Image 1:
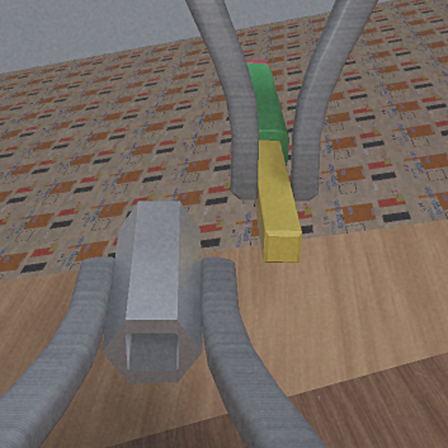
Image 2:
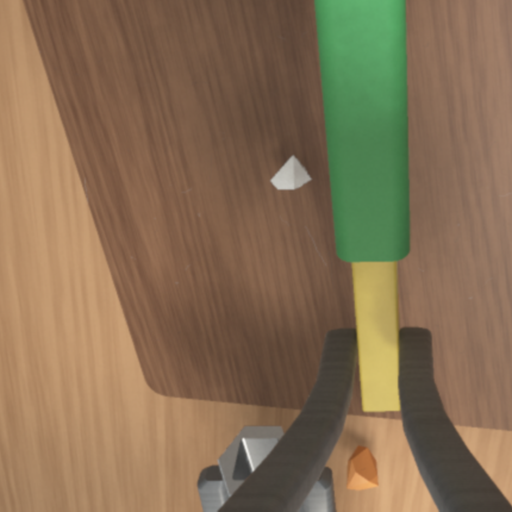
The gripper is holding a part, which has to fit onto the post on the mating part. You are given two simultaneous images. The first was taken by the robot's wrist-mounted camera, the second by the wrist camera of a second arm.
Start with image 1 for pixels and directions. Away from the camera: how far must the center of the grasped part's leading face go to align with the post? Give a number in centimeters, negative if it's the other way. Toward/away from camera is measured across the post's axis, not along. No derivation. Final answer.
+1.3

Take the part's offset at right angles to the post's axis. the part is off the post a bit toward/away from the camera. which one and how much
toward, 13 mm

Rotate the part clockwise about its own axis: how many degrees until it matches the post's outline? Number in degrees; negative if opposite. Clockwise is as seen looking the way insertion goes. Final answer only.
+1

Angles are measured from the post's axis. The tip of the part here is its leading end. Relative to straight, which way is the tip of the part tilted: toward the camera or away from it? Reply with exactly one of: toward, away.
toward

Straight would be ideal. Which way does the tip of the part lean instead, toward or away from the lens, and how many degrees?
Toward the lens, 7°
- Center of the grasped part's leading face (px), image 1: (159, 229)
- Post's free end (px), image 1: (282, 249)
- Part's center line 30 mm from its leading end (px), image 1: (153, 330)
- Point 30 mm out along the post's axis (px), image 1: (299, 334)
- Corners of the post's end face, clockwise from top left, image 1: (268, 235), (299, 235), (297, 262), (266, 262)
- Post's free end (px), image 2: (382, 396)
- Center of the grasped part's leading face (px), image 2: (256, 458)
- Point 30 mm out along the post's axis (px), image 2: (386, 469)
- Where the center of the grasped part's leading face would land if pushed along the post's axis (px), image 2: (252, 438)
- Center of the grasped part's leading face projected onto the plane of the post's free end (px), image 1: (161, 210)

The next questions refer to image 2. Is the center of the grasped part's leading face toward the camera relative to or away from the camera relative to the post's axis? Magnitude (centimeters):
Toward, 0.3 cm

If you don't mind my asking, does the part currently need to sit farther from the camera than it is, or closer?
farther
